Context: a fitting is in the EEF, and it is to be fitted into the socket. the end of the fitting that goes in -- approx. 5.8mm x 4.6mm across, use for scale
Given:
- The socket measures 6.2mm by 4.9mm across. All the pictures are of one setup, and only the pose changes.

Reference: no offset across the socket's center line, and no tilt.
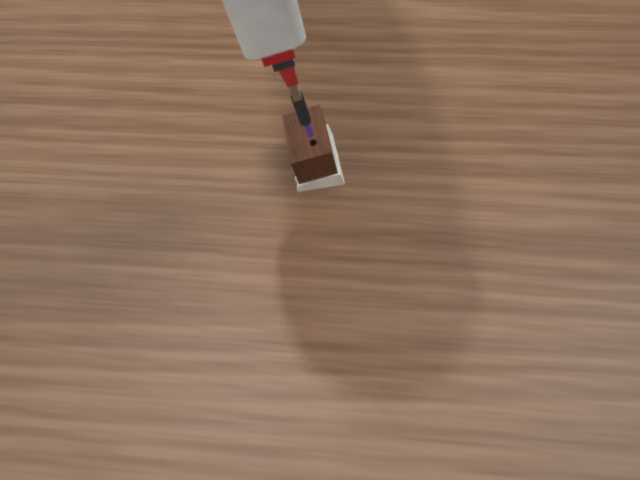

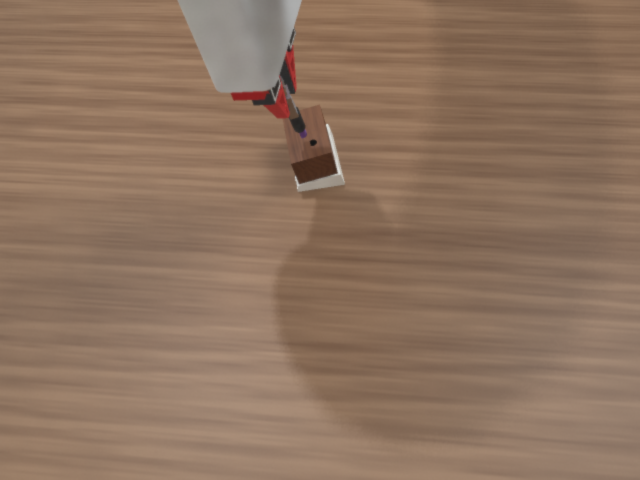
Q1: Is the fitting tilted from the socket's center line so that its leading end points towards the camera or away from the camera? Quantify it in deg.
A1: away, 21°
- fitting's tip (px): [302, 134]
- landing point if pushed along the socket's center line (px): [305, 141]
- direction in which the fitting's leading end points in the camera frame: [0.16, 0.26, 0.95]

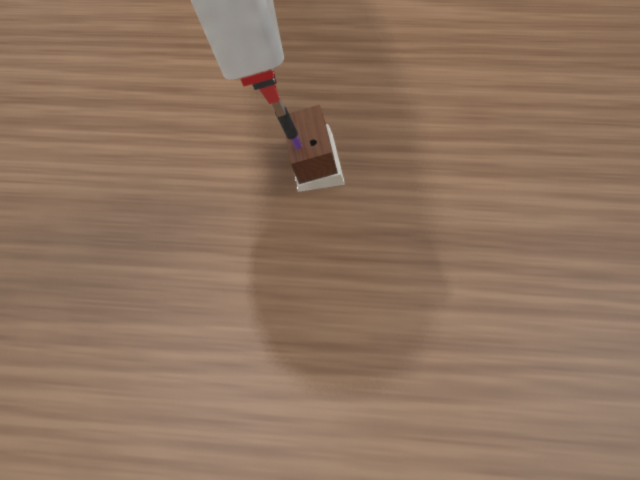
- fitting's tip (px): [297, 146]
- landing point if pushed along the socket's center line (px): [297, 146]
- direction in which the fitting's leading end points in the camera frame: [0.29, 0.56, 0.78]

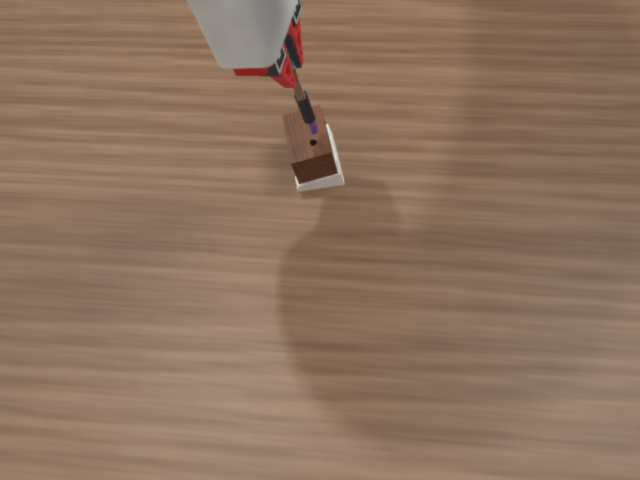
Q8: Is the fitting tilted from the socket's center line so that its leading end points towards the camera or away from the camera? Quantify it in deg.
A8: away, 3°
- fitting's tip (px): [313, 131]
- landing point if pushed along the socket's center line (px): [317, 141]
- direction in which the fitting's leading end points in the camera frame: [0.24, 0.53, 0.81]

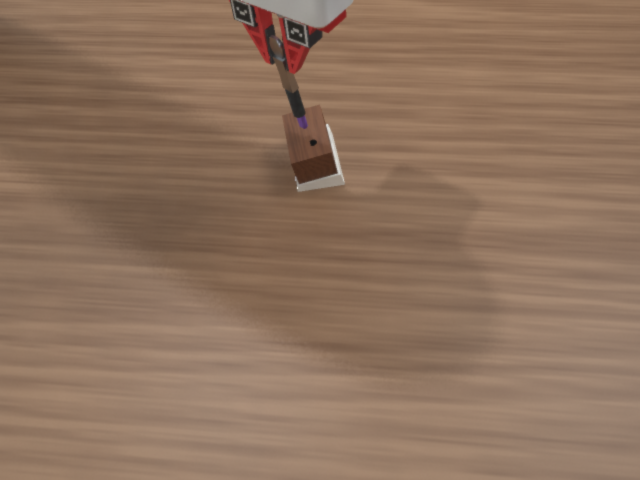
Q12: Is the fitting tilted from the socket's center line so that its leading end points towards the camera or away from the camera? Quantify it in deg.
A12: 0°
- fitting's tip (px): [303, 126]
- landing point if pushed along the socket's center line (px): [306, 135]
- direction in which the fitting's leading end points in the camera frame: [0.22, 0.58, 0.78]

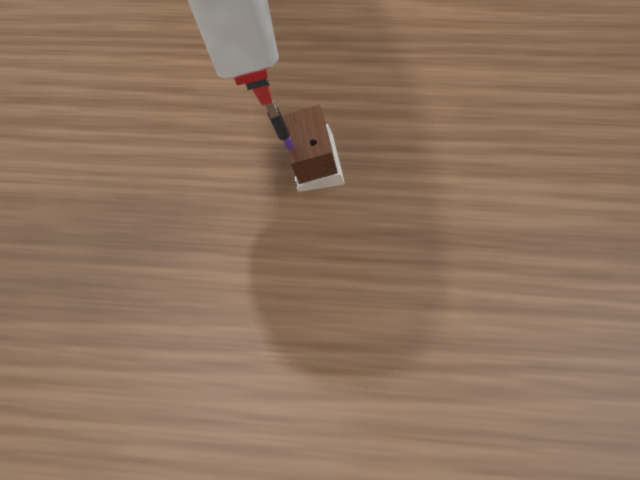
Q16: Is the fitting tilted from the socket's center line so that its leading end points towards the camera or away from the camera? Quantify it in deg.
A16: away, 1°
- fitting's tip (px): [289, 147]
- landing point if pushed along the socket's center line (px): [290, 149]
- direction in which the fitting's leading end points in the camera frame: [0.27, 0.55, 0.79]

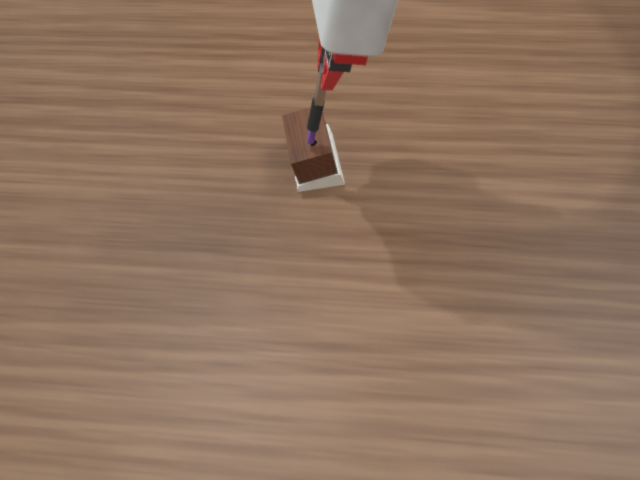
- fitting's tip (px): [309, 141]
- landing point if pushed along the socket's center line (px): [311, 146]
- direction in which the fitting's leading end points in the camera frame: [-0.17, 0.63, 0.76]

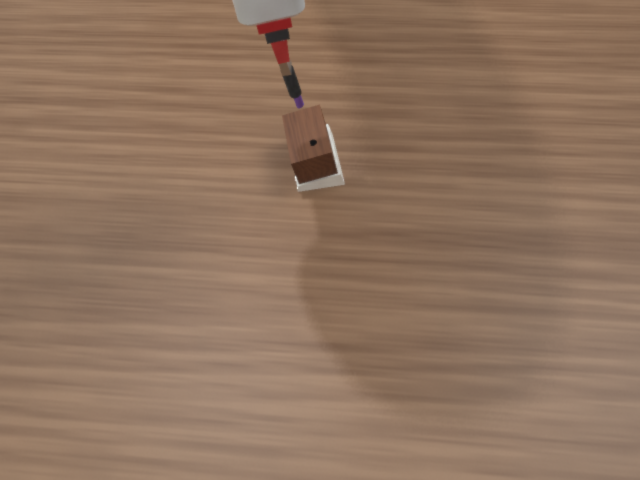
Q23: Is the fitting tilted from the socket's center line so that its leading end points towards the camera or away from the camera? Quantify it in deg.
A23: away, 9°
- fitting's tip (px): [299, 104]
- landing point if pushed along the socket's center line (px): [310, 136]
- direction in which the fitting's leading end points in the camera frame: [0.20, 0.45, 0.87]
